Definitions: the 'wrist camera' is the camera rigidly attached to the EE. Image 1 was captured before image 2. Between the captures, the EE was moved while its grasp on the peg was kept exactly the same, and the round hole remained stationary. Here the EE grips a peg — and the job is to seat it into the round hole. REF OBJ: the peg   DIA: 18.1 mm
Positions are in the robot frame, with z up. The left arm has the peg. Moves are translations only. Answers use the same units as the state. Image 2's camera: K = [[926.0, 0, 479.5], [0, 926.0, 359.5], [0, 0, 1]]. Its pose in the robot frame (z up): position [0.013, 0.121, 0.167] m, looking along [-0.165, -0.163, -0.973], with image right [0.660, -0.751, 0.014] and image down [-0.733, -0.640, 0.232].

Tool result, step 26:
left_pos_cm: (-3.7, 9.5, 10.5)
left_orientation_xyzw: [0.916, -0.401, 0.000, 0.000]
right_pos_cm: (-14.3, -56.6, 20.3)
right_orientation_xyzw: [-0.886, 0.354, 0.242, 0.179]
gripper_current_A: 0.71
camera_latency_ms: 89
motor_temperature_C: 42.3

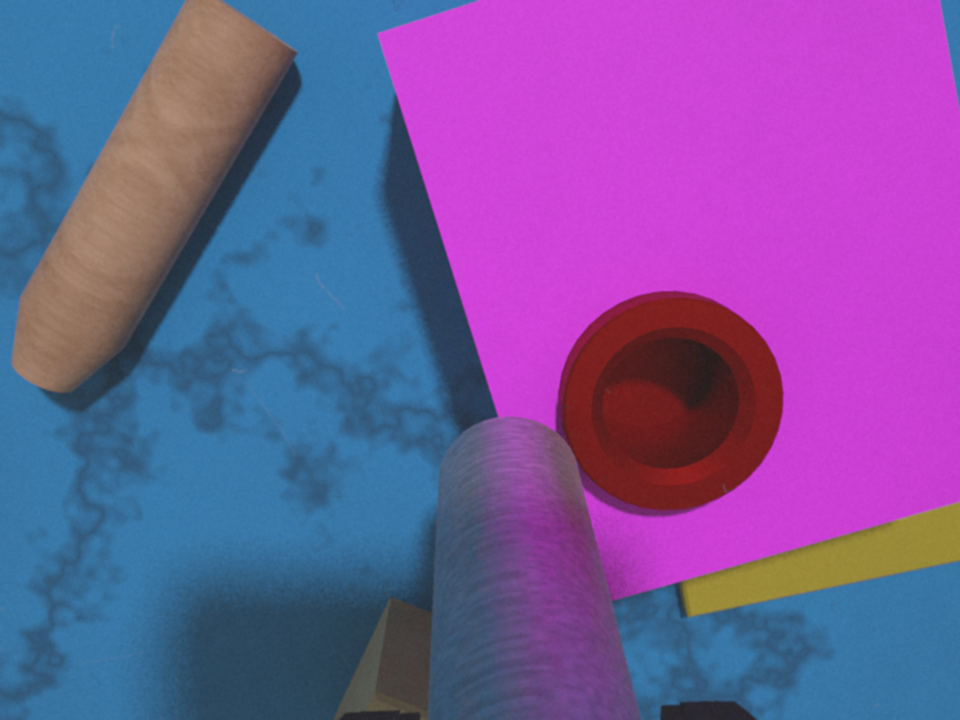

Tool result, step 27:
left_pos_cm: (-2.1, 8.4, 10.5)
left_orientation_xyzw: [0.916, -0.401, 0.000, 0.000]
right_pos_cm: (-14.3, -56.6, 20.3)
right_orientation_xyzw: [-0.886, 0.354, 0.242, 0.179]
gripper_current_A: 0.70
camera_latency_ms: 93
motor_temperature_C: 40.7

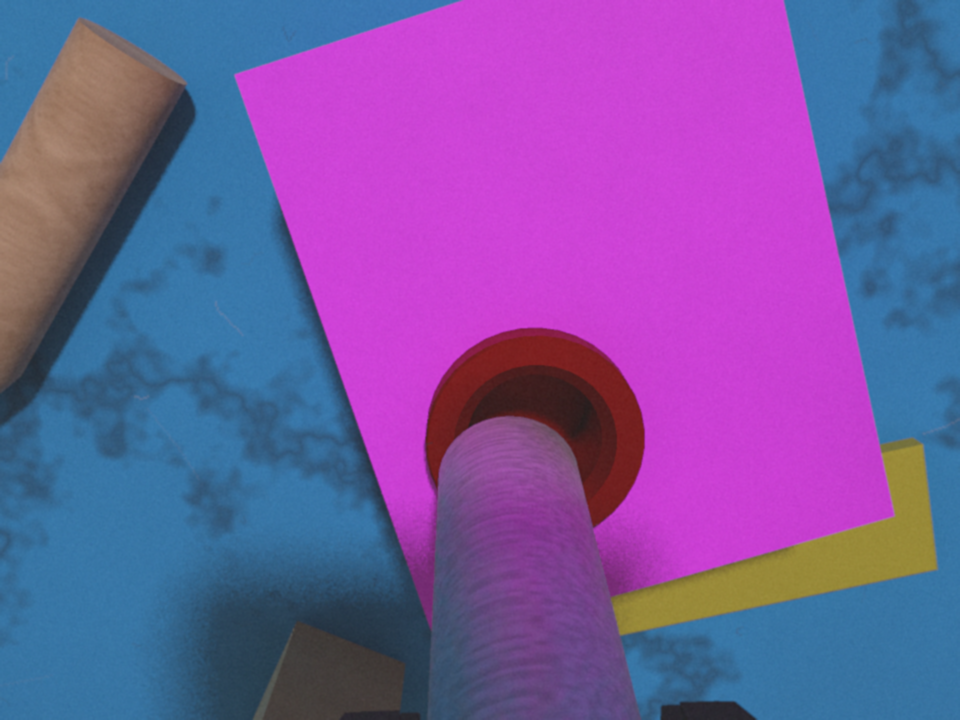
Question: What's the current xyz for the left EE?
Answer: (-2.1, 8.4, 10.5)
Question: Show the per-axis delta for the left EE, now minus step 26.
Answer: (1.6, -1.1, 0.0)
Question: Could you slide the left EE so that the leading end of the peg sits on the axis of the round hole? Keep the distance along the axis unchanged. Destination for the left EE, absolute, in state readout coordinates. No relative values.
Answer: (-1.6, 8.3, 10.5)
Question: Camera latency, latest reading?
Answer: 93 ms
